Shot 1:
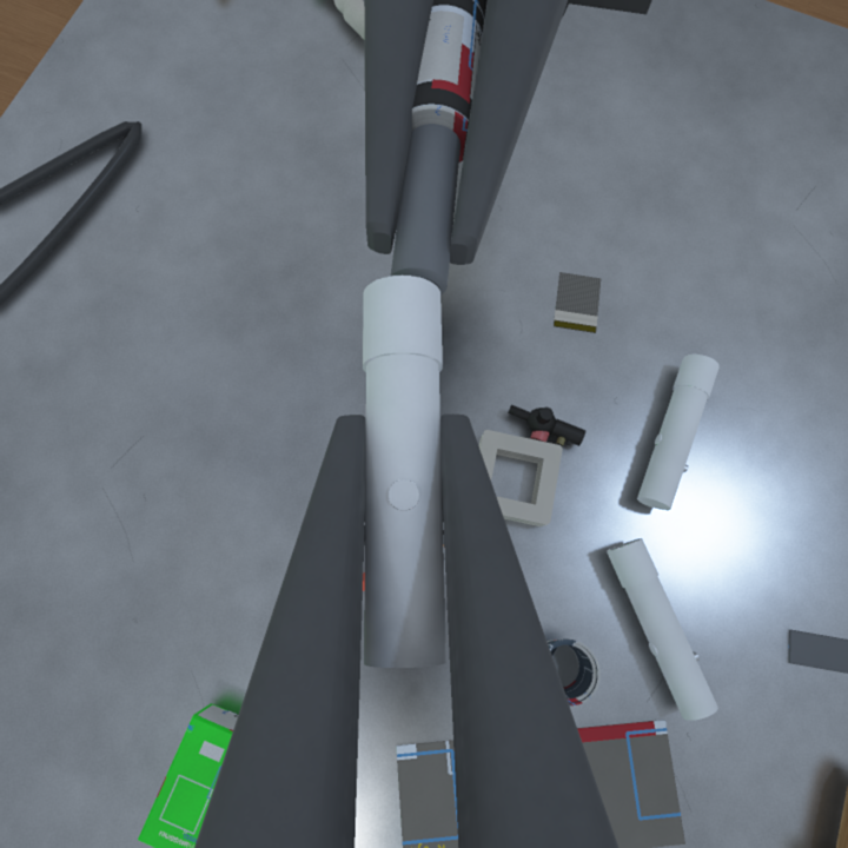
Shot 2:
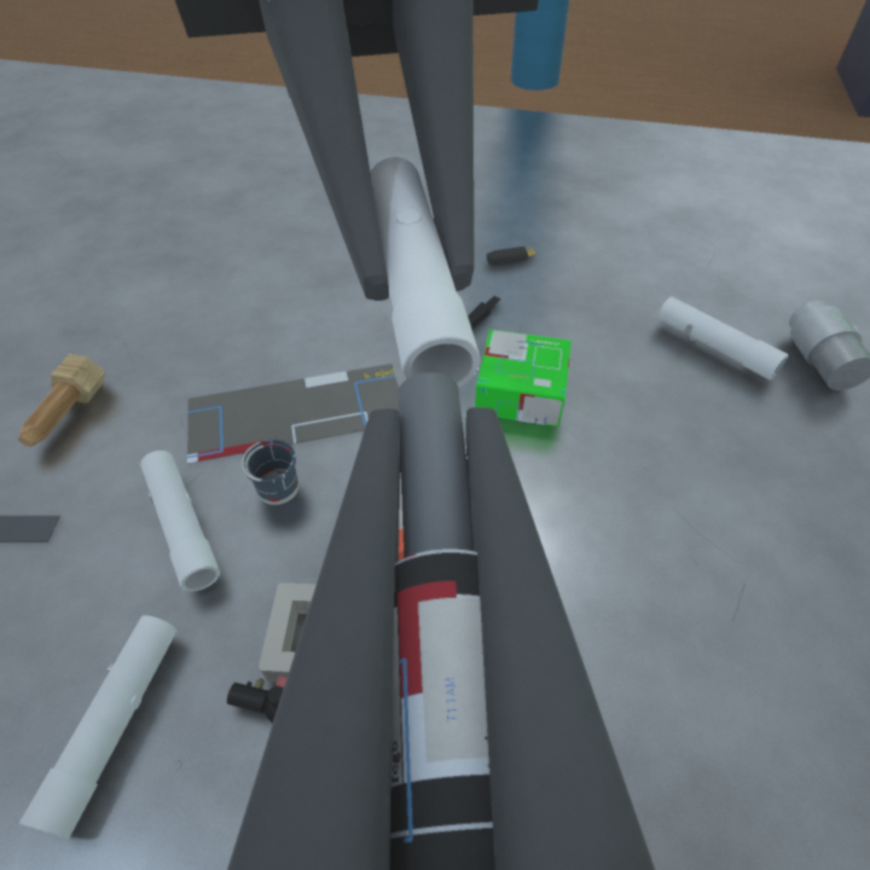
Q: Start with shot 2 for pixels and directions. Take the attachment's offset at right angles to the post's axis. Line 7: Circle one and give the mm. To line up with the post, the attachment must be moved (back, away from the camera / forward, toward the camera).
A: Back, away from the camera, 3 mm

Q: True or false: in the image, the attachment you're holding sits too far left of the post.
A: False

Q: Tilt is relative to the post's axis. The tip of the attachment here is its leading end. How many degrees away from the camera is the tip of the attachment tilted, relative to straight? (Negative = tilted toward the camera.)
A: -2°

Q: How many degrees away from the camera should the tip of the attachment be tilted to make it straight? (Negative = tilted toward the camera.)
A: 2°

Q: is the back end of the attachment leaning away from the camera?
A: yes

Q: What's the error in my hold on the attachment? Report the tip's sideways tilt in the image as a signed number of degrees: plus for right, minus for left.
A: 7°

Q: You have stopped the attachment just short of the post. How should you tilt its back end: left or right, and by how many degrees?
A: Right, 7°

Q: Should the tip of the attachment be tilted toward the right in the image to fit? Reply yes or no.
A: no
